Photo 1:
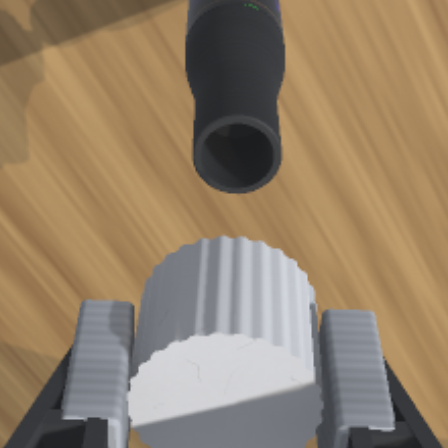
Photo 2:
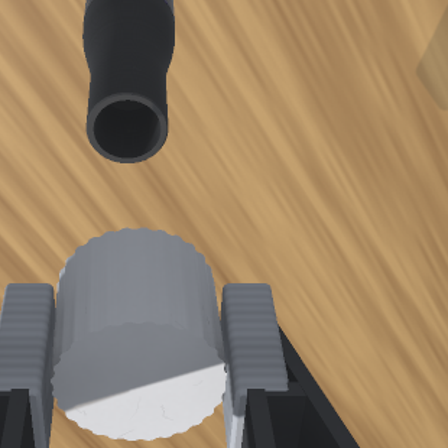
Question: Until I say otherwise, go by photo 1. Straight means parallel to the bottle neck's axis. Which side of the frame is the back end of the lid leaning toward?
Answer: Left
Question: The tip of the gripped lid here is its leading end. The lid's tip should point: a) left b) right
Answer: a
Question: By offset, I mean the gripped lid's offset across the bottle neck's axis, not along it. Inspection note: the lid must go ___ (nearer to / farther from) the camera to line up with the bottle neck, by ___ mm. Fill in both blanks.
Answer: Farther from, 1.3 mm
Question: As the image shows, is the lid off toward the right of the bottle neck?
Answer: No
